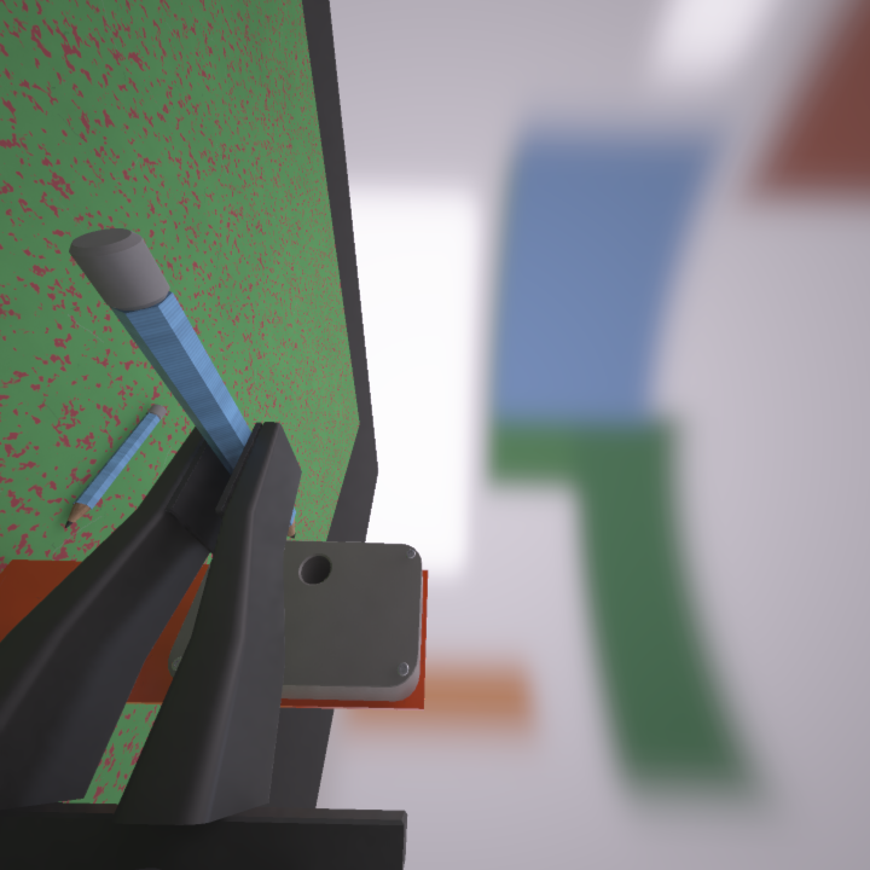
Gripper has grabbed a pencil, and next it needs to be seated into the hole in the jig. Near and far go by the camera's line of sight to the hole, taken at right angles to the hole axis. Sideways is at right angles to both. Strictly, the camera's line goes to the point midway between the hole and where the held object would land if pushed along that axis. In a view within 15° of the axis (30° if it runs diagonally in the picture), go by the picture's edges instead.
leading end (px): (293, 537)
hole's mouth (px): (315, 569)
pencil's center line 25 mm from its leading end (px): (270, 501)
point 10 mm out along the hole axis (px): (310, 559)
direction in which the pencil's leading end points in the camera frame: [0.01, 0.67, 0.74]
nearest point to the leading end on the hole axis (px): (298, 538)
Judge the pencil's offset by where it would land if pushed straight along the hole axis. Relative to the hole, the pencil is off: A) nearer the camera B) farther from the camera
B
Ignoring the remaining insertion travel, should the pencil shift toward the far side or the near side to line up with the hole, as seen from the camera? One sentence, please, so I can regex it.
It should shift toward the near side.
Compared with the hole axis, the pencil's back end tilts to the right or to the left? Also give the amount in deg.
left, 1.5°
